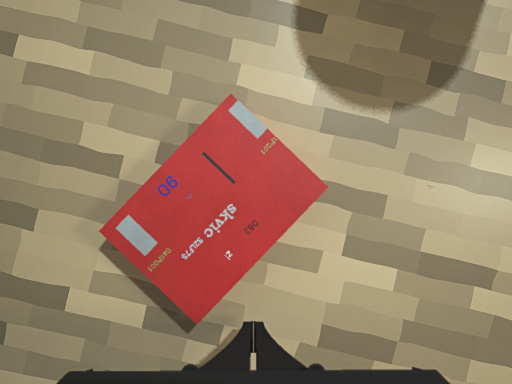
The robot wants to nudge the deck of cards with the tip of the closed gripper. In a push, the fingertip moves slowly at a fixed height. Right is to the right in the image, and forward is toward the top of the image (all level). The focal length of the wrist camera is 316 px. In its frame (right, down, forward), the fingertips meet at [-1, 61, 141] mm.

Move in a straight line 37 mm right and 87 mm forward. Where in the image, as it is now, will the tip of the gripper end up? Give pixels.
[336, 133]

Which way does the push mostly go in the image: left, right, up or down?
up

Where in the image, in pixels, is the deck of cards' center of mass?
[216, 207]

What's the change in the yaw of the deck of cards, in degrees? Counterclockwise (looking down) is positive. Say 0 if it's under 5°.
12
